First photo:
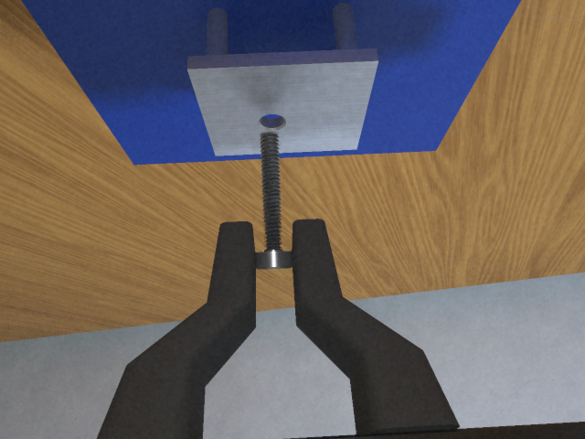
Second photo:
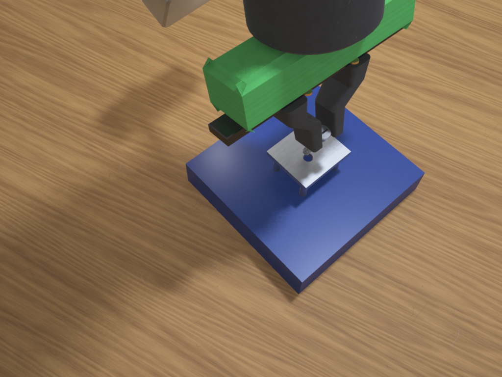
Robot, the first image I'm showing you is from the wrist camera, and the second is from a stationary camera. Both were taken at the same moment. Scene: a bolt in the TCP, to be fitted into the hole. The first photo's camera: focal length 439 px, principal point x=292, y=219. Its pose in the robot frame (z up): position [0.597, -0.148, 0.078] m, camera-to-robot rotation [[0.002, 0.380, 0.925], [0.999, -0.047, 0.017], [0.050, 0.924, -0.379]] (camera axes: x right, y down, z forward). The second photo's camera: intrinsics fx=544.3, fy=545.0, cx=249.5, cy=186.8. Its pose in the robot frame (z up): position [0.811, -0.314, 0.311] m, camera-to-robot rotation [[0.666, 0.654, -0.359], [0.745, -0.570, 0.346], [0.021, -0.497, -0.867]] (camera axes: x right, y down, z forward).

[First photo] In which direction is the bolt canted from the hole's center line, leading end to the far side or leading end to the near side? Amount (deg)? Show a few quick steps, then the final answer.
If it were straight, the bolt would be seen about 57° from end-on
It's seen about 74° from end-on
Its tail end leans 74 - 57 = 17° to the far side, so its leading end points to the near side
Final answer: Near side, 17 deg

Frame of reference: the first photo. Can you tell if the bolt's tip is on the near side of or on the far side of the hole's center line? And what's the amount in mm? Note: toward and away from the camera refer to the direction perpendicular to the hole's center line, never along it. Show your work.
The first photo: leading end at x=269, y=133, hole at x=272, y=122
The second photo: leading end at x=306, y=151, hole at x=308, y=157
Let g be the gap along the axis, d the offset away from the first photo's camera, and s the offset to the right in the first photo
s ≈ -0.9 mm
In the first photo it looks 2.7 mm out along the axis: 0.82 g + 0.57 d = 2.7
In the second photo it looks 3.1 mm out along the axis: 0.56 g - 0.5 d + 0.67 s = 3.1
Solving: g = 4.7 mm, d = -2.1 mm
Final answer: Near side, 2.1 mm

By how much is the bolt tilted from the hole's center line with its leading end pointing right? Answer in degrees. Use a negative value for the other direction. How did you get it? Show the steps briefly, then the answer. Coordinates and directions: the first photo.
Leading end at x=269, y=133
30 mm back along its center line: x=273, y=250
If it were straight, that would be at x=273, y=244
The difference has a component of 0.0 px left
At about 4.16 px/mm, that's 0.0 / 4.16 = 0.0 mm
Its tail end leans asin(0.0 / 30) = 0° that way
Final answer: 0

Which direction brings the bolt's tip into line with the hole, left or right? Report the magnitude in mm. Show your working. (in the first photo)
Leading end at x=269, y=133, hole at x=272, y=122
Gap along the axis ≈ 4.7 mm
Pushed straight in, it lands at x=268, y=118
Its miss has a component of 3.3 px left
Scale that way ≈ 3.8 px/mm
Offset = 3.3 / 3.8 = 0.9 mm
Final answer: Right, 0.9 mm

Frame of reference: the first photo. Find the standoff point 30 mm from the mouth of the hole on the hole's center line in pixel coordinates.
x=276, y=228

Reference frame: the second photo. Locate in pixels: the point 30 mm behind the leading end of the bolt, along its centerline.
x=321, y=134

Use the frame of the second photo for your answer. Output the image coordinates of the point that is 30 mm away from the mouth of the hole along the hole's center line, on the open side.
x=313, y=130

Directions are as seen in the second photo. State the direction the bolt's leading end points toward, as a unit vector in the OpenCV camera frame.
[-0.21, 0.28, 0.94]

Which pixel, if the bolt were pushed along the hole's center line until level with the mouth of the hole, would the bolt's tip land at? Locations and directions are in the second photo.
x=305, y=155

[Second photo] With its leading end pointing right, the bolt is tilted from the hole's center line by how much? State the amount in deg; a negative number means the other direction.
-14

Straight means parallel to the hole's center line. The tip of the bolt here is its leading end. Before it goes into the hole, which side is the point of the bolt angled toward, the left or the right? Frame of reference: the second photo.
It's angled toward the left.

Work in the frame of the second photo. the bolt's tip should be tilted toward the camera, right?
yes

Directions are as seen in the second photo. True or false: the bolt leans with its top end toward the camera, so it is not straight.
True

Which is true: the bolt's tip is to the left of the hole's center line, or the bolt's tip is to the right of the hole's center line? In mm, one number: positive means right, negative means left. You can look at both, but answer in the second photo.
-2.1
